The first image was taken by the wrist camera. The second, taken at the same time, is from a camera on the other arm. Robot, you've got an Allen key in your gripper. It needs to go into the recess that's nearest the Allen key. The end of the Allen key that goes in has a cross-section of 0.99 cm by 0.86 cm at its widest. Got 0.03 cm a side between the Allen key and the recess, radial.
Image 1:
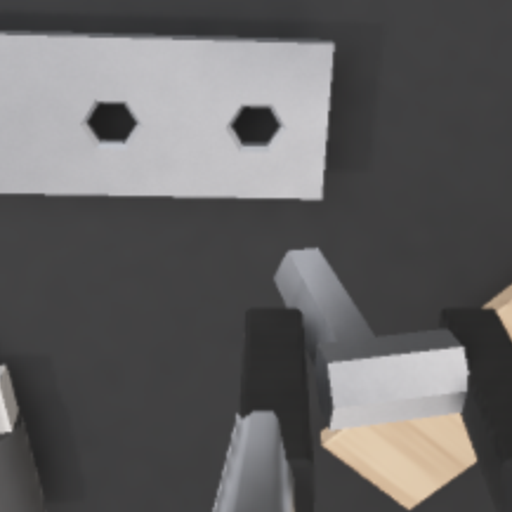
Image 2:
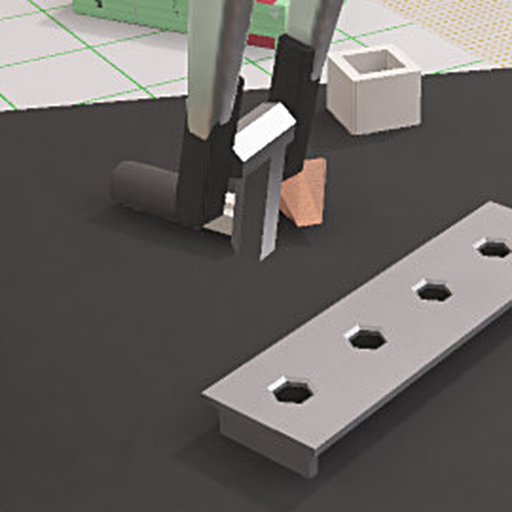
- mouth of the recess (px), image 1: (256, 128)
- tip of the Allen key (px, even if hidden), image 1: (302, 273)
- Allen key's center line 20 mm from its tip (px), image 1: (333, 329)
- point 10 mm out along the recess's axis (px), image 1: (257, 152)
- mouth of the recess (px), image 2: (292, 389)
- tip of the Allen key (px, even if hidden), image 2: (252, 247)
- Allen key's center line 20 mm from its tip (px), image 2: (258, 182)
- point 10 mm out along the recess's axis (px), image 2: (291, 355)
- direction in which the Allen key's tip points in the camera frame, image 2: [-0.14, 0.66, 0.74]
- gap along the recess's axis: 41 mm
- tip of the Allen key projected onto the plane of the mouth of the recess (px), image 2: (258, 394)
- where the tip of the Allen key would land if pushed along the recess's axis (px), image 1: (287, 151)

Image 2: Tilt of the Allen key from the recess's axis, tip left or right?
left

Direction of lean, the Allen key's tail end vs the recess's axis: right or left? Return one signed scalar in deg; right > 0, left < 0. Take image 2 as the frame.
6

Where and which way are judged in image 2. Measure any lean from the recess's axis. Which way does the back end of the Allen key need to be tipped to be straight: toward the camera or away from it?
The back end needs to be tipped away from the camera.

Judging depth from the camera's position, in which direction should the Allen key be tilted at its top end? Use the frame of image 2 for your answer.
Away from the camera's position

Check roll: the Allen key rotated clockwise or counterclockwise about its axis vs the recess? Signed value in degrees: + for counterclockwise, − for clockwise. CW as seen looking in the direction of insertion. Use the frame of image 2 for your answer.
3

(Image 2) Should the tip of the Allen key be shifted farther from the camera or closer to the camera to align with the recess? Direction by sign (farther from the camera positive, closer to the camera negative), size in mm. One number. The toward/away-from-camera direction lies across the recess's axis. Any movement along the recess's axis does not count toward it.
2
